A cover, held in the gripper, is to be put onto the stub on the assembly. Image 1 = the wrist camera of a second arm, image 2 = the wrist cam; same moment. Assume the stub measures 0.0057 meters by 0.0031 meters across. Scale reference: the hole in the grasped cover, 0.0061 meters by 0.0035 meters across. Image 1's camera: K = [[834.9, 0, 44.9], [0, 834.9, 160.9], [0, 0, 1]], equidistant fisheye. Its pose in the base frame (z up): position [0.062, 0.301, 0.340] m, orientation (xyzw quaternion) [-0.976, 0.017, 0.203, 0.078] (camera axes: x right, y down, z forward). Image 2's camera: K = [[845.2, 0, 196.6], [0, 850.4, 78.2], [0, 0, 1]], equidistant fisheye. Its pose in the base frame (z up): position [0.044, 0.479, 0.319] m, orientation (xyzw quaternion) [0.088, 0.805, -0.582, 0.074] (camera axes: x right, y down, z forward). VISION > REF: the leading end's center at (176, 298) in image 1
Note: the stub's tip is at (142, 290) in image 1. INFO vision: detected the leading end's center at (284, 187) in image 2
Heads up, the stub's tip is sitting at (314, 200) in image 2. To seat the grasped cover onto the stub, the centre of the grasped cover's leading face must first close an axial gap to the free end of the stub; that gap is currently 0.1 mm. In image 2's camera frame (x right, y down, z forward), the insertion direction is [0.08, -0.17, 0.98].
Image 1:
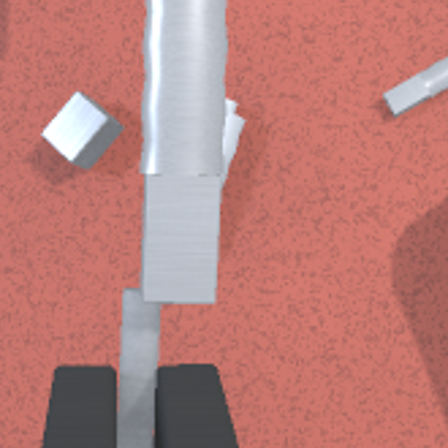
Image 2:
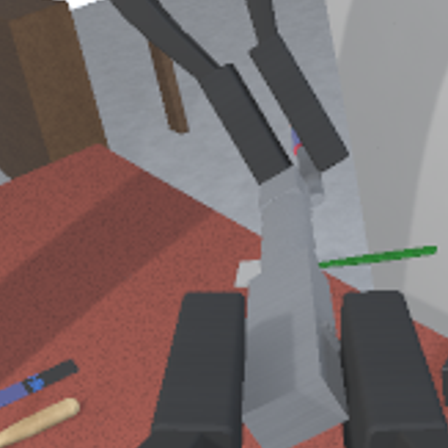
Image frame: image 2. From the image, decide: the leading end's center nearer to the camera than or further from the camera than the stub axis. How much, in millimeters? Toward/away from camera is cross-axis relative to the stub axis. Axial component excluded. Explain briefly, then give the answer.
Image 2: leading end at (284, 187), stub at (314, 200)
Image 1: leading end at (176, 298), stub at (142, 290)
Let g be the gap along the axis, d the offset away from image 2's camera, and s the offset to the right in image 2
s ≈ -6.7 mm
In image 2 it looks -4.1 mm out along the axis: 0.31 g + 0.95 d + 0.05 s = -4.1
In image 1 it looks -1.0 mm out along the axis: 0.98 g + 0.17 d + 0.07 s = -1.0
Solving: g = 0.2 mm, d = -4.0 mm
Final answer: 4.0 mm nearer

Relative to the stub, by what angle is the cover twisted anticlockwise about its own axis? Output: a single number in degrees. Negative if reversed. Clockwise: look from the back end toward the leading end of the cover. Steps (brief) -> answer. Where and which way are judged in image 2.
Across its leading end, its midline runs from (266, 198) to (302, 177)
Matched to the stub, that would run from (264, 192) to (304, 182)
So it's rolled about 16° anticlockwise
Final answer: 16

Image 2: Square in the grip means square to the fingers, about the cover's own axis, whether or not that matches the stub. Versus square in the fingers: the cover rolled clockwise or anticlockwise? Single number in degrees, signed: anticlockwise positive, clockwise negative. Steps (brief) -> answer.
Across its leading end, its midline runs from (266, 198) to (302, 177)
Square in the fingers, that would run from (263, 187) to (305, 187)
So it's rolled about 31° anticlockwise
Final answer: 31
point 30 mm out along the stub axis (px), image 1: (149, 79)
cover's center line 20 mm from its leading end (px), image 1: (182, 151)
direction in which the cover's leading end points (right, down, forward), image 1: [-0.03, 1.00, 0.04]
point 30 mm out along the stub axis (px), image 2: (321, 245)
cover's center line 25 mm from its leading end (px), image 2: (286, 222)
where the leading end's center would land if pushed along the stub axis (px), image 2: (284, 187)
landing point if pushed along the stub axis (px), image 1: (176, 299)

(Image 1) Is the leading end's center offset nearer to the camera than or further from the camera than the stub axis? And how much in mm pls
6.1 mm nearer

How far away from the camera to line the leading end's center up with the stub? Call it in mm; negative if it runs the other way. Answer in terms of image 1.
6.1

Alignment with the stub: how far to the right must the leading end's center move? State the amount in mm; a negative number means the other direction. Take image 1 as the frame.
-4.8

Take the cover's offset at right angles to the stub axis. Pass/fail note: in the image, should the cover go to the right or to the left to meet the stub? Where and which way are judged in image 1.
To the left
